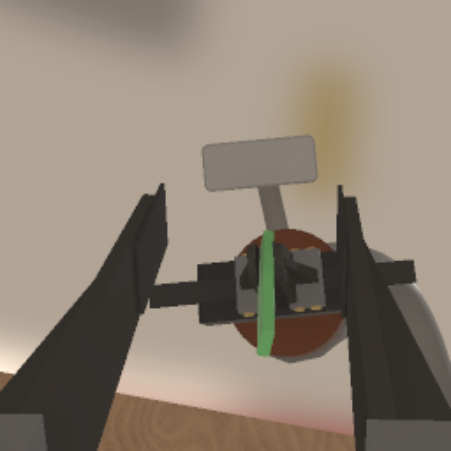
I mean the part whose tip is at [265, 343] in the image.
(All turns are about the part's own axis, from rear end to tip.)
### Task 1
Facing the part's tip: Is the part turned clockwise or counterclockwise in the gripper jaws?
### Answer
clockwise

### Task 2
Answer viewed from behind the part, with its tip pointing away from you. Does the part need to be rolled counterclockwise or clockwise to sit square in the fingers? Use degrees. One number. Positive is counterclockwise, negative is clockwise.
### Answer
-17.7

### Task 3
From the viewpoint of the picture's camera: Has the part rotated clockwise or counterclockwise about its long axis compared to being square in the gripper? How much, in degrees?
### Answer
17.7° clockwise
